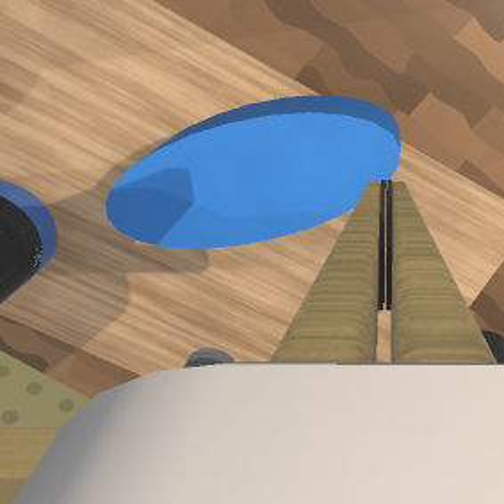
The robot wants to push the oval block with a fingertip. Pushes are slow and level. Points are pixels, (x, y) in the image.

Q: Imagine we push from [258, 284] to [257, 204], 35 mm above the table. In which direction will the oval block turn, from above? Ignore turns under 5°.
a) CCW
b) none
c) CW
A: b
